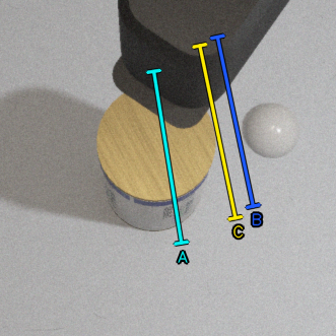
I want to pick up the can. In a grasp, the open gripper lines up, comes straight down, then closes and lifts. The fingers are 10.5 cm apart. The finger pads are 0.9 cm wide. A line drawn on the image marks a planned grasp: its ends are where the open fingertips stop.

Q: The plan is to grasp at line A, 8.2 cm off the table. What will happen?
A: It's held firmly, and lifts cleanly.
